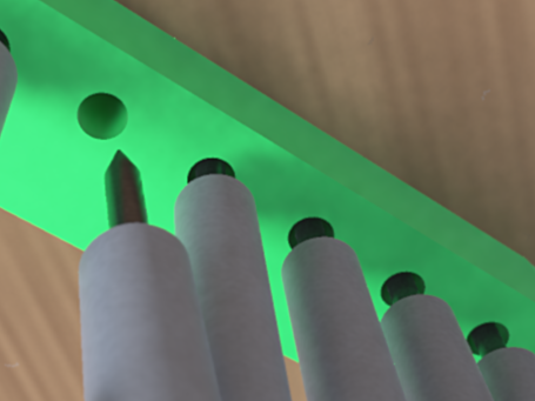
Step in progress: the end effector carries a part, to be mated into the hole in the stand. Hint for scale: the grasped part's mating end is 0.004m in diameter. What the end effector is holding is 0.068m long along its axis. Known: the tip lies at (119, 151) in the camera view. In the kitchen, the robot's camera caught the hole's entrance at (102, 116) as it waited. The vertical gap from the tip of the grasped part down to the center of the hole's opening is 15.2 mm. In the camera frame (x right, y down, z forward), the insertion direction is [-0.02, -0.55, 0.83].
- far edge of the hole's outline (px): (100, 139)
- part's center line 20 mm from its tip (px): (132, 249)
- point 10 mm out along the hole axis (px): (98, 151)
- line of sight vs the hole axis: 24.1°
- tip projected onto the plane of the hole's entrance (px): (122, 98)
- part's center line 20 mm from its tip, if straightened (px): (112, 244)

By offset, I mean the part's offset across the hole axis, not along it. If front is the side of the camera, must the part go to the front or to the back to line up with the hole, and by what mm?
To the back, 3 mm.

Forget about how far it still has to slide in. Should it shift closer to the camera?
No

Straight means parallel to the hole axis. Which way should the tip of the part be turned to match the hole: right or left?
Right

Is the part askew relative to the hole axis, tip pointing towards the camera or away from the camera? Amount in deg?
1.0° towards

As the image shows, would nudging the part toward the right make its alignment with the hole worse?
Yes
